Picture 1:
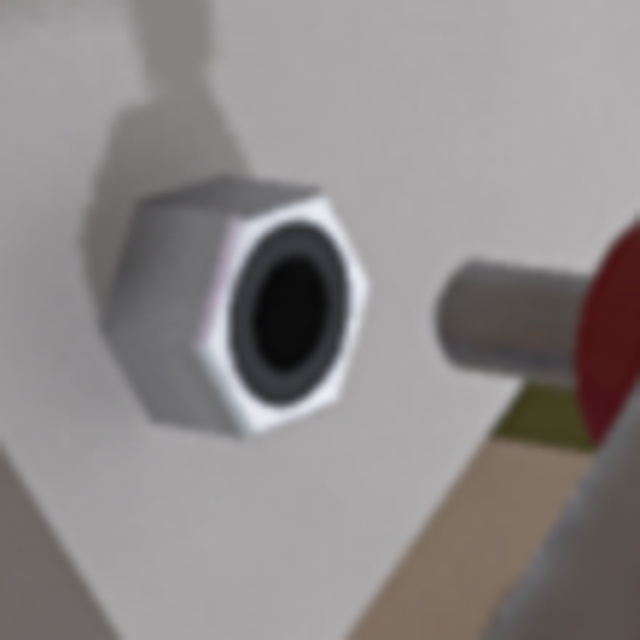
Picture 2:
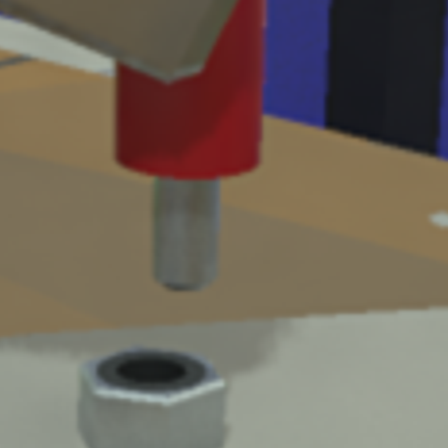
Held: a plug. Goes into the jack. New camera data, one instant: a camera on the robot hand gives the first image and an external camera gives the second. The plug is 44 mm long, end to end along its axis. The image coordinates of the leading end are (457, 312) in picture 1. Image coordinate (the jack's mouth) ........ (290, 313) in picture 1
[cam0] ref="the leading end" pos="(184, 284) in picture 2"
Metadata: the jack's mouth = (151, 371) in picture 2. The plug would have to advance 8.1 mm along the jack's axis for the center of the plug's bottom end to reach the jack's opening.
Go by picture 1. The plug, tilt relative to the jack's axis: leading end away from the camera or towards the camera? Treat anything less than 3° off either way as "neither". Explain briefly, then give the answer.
If it were straight, the plug would be seen about 54° from end-on
It's seen about 54° from end-on
Its rear end leans 54 - 54 = 0°
Answer: neither
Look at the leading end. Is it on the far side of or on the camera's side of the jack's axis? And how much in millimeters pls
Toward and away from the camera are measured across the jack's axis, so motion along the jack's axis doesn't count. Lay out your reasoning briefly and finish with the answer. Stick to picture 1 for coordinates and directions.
Picture 1: leading end at (457, 312), jack at (290, 313)
Picture 2: leading end at (184, 284), jack at (151, 371)
Let g be the gap along the axis, d the offset away from picture 1's camera, and s the offset downward in picture 1
s ≈ -1.3 mm
In picture 1 it looks 7.8 mm out along the axis: 0.79 g + 0.62 d = 7.8
In picture 2 it looks 7.4 mm out along the axis: 0.93 g - 0.21 d - 0.3 s = 7.4
Solving: g = 8.1 mm, d = 2.3 mm
Answer: Far side, 2.3 mm
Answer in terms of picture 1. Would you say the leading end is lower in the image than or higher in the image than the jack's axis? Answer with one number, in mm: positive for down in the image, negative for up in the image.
-1.3
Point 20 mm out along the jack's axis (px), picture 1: (631, 365)
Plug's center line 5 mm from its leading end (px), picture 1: (542, 325)
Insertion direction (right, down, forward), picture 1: [-0.90, -0.12, 0.42]
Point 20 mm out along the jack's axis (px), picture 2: (155, 145)
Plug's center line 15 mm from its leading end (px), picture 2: (188, 111)
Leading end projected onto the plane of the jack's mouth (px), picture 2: (183, 373)
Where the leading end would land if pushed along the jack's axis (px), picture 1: (324, 293)
